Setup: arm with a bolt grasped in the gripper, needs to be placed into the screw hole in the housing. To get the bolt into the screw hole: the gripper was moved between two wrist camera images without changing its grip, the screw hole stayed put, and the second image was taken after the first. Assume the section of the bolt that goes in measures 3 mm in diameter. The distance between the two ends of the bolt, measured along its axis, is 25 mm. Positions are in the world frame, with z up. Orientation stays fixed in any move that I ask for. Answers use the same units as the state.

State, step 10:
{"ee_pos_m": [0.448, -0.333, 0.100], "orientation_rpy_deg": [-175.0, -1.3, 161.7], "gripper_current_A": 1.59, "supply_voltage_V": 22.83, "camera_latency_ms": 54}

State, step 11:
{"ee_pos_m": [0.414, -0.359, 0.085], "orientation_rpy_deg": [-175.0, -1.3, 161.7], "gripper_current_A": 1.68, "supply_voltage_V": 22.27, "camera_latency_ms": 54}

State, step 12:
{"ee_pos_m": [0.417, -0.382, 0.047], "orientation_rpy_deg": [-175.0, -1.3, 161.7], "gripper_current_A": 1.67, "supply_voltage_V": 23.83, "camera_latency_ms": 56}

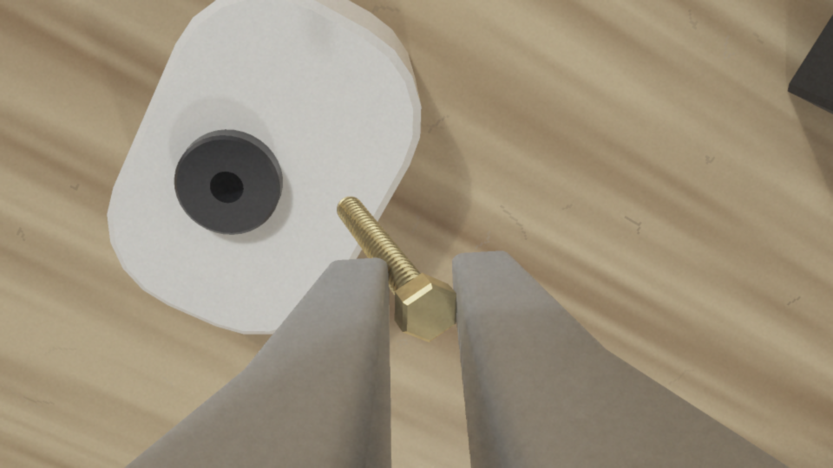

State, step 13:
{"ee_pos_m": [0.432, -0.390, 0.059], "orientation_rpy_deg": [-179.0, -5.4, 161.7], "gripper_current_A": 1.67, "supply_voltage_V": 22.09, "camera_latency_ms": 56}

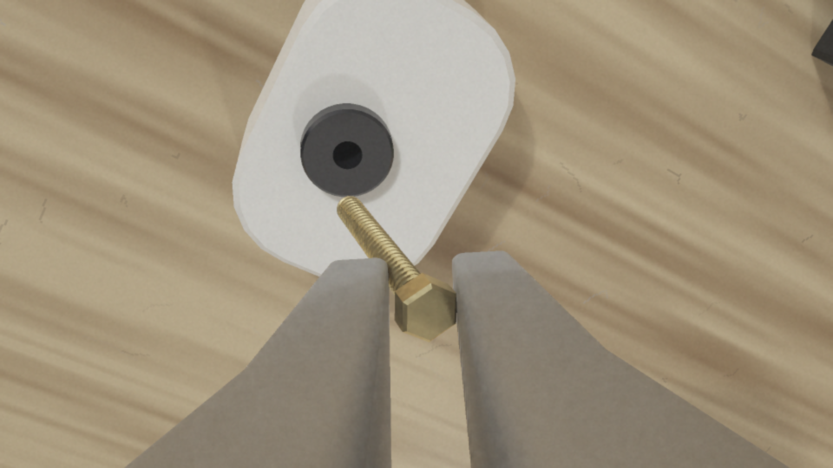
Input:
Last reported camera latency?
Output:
56 ms
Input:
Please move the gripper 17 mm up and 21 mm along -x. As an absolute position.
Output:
[0.411, -0.390, 0.076]
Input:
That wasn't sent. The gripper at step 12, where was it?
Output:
[0.417, -0.382, 0.047]
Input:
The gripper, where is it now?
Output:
[0.432, -0.390, 0.059]
